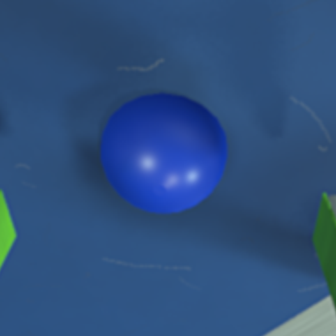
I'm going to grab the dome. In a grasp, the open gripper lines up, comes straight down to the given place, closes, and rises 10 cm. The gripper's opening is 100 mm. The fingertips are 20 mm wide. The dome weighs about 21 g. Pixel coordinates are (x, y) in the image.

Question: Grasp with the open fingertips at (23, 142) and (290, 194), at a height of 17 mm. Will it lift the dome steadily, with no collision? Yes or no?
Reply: No
